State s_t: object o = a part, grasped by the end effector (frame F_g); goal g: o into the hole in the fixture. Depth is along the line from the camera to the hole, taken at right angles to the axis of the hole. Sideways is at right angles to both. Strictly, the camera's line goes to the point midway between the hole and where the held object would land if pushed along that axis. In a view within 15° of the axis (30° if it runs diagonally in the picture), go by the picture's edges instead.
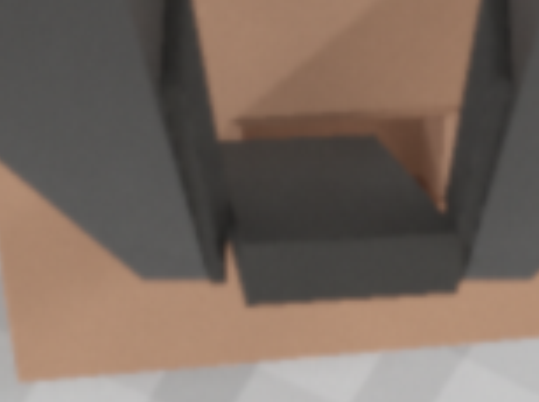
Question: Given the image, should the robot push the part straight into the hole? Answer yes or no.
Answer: No. Tilt the part's back end 3° further from the camera, pivoting on its tip. Shift the part 6 mm to the right and 5 mm further from the camera. Then slide it straight in.
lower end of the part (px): (294, 161)
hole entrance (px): (346, 170)
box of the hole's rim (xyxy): [242, 118, 447, 222]
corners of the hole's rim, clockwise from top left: (242, 131), (447, 118), (445, 208), (247, 222)
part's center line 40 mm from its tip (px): (339, 244)
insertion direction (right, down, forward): [-0.15, -0.44, 0.89]
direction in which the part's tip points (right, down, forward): [-0.16, -0.38, 0.91]
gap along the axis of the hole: 1 mm
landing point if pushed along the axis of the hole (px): (292, 158)
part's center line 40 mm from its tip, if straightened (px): (338, 265)
